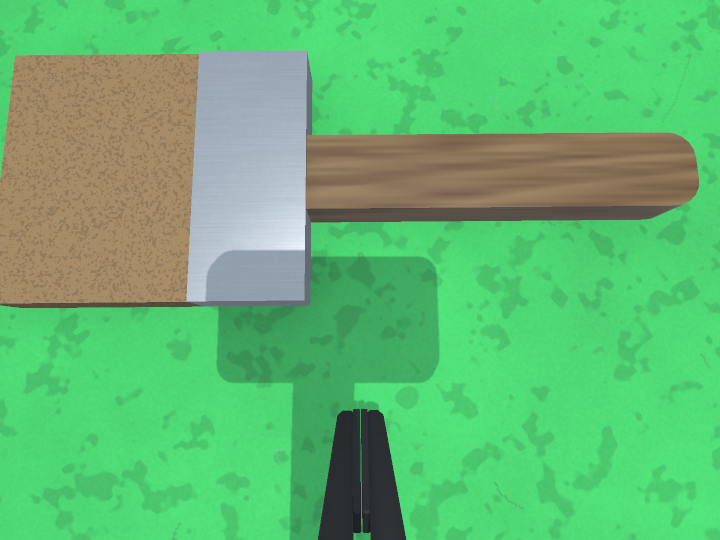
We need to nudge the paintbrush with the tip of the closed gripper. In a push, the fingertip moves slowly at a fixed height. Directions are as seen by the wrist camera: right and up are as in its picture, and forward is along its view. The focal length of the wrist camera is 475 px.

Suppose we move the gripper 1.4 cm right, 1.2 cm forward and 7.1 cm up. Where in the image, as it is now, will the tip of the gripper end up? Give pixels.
[416, 113]

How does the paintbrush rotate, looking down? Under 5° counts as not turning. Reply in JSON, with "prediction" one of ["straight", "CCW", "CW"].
{"prediction": "CCW"}
